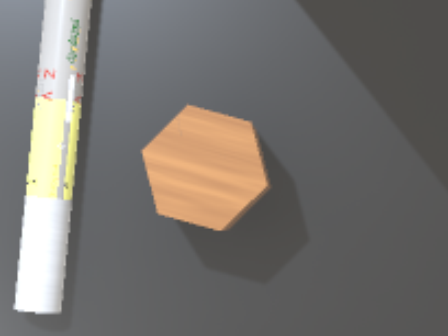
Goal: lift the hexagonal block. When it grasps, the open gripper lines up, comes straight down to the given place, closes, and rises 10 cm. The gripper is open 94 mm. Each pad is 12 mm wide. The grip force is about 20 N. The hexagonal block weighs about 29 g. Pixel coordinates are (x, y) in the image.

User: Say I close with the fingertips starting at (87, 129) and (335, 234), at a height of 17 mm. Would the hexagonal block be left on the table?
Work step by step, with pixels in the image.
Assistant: Way in: clear.
The fingers overlap it by 24 mm from their tips.
Width at the pads: 41 mm
Once gripped, the pads press on it about 10° from head-on.
Weight: about 29 g
Center of mass: (209, 169), 3 mm horizontally from the middle of where it's gripped
The pads can hold that.
Answer: No.
